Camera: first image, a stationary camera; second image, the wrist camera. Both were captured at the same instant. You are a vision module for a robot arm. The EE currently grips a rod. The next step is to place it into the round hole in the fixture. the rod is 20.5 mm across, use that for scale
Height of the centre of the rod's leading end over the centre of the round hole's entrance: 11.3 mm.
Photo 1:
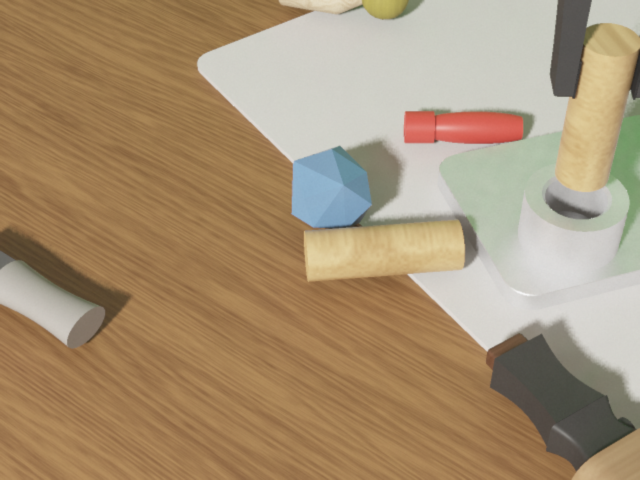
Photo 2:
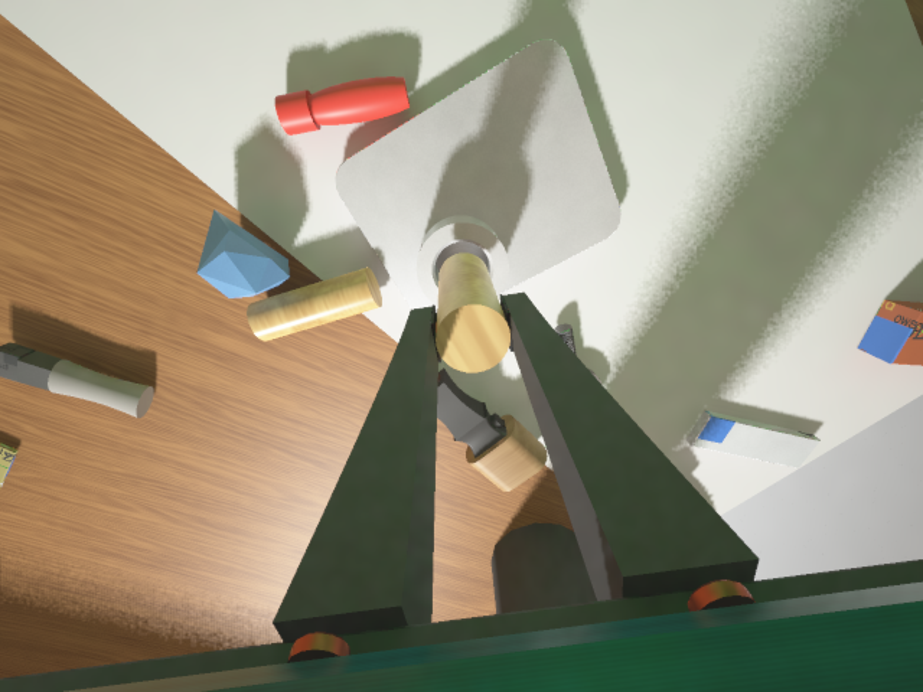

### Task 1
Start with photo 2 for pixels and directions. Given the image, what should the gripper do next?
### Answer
It's lined up and straight, so push it straight in.
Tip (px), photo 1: (581, 174)
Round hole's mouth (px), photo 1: (576, 195)
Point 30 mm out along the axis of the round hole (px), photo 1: (589, 136)
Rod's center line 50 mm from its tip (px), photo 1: (604, 67)
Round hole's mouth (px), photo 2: (462, 270)
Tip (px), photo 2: (463, 277)
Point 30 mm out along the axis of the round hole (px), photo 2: (465, 291)
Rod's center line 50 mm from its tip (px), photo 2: (470, 323)
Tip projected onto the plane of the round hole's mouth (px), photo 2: (462, 270)
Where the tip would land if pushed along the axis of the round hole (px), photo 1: (576, 195)

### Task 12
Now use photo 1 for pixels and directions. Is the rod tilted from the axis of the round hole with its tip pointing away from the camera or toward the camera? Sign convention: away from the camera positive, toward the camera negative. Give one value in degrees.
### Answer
0
